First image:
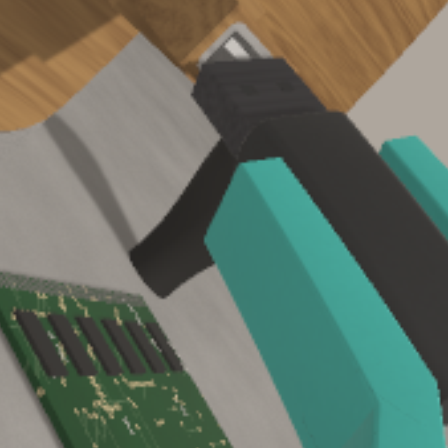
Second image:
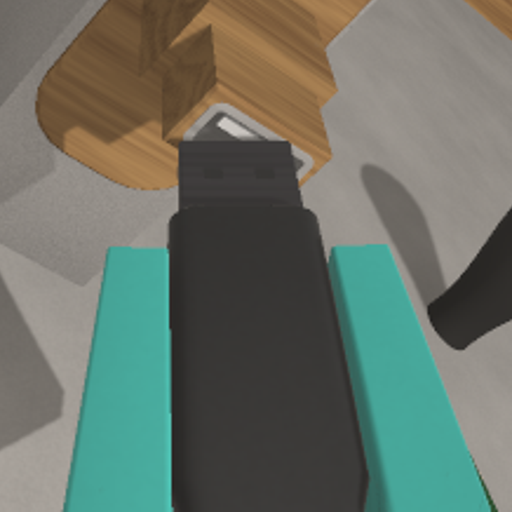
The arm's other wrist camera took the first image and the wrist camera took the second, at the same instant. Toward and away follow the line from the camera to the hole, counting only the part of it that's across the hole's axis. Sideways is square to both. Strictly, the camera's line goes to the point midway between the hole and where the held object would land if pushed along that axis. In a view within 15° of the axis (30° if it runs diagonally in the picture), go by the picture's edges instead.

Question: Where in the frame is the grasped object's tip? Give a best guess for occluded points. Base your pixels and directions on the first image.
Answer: (237, 75)

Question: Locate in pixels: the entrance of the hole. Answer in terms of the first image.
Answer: (243, 70)

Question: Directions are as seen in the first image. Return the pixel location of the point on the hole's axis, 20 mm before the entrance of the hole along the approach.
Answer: (332, 184)

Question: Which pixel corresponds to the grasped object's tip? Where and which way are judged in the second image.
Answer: (233, 156)

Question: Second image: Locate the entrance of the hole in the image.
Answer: (249, 151)

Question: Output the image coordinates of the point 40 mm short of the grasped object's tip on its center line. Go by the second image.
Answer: (267, 481)

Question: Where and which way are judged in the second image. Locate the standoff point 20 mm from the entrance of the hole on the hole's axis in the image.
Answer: (267, 284)

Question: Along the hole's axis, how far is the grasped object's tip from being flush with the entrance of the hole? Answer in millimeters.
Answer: 1.1 mm

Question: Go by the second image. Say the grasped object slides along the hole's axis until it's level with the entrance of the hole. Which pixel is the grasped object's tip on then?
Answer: (232, 149)

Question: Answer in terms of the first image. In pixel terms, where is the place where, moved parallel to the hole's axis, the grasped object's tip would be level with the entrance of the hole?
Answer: (232, 69)

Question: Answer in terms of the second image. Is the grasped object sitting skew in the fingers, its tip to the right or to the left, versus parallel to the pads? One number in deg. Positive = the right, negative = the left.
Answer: 0

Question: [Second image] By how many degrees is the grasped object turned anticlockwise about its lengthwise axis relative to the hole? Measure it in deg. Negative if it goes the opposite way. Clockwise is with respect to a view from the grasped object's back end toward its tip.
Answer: 36

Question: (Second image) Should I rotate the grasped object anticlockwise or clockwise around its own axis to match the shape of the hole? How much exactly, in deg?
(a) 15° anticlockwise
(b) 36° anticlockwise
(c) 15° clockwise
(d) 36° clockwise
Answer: d

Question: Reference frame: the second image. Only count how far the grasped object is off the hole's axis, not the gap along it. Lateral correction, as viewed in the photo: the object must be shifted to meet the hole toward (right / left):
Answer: Right

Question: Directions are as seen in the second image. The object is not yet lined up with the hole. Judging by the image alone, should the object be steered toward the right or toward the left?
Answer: Toward the right
